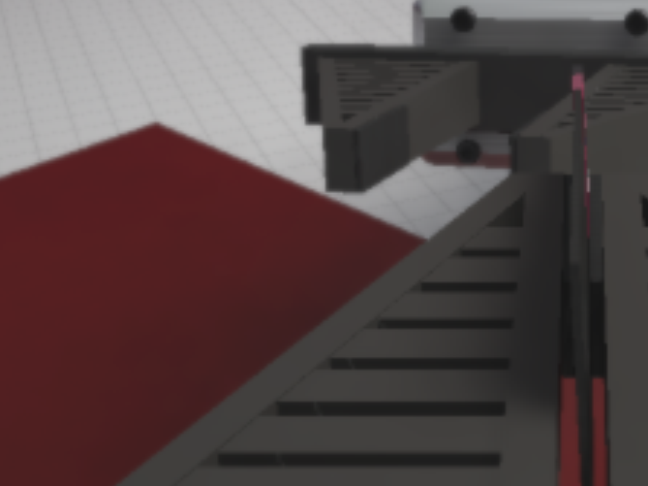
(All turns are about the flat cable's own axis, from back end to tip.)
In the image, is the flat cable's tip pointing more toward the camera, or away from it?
Away
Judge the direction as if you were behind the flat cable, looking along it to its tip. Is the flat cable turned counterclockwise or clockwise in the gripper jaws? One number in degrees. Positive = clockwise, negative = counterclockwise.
-3
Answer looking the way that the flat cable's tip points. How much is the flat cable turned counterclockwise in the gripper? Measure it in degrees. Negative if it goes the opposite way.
3
